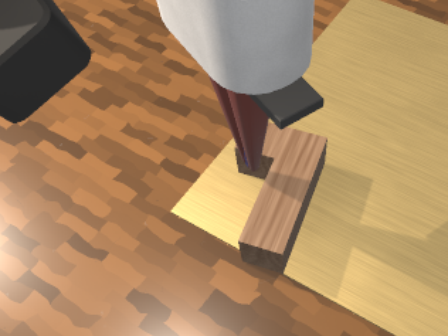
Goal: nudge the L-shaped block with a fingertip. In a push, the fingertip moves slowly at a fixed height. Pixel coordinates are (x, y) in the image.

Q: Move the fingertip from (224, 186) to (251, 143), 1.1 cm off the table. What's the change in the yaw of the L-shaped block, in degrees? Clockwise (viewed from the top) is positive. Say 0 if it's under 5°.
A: 24
